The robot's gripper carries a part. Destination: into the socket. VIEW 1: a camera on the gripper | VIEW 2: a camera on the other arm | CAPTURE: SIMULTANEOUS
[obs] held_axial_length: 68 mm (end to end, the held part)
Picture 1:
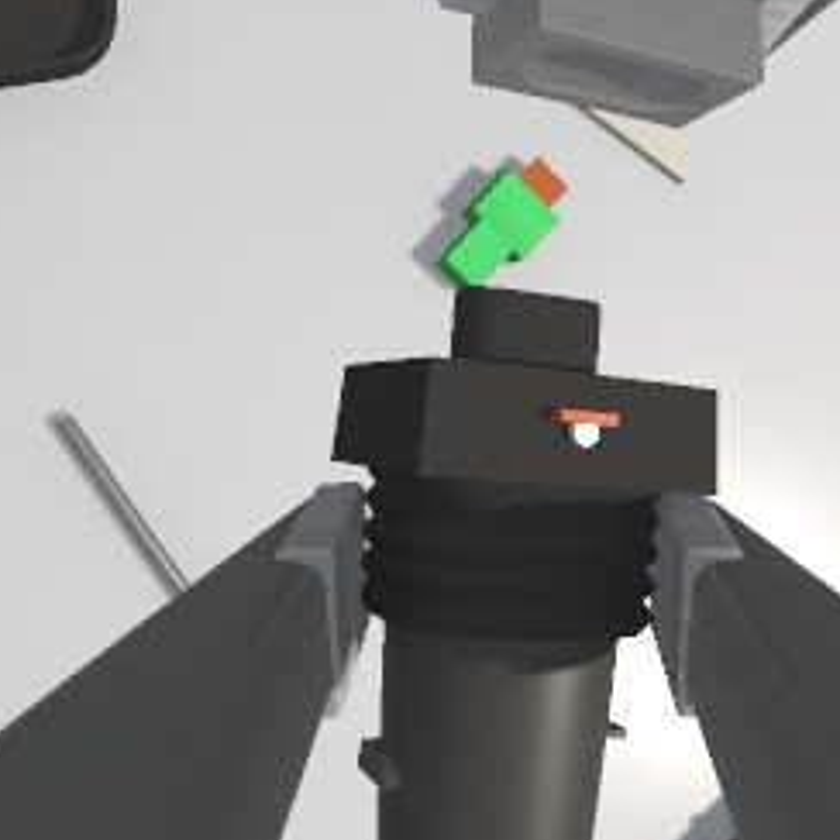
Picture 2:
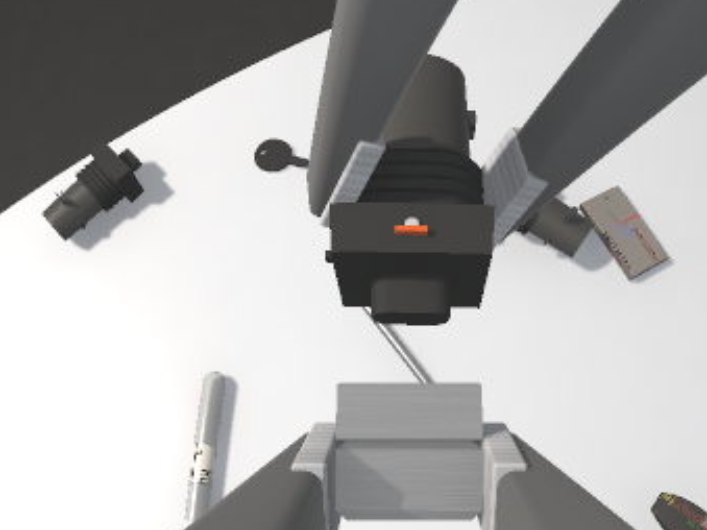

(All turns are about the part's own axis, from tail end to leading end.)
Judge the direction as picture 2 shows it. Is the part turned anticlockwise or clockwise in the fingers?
Anticlockwise
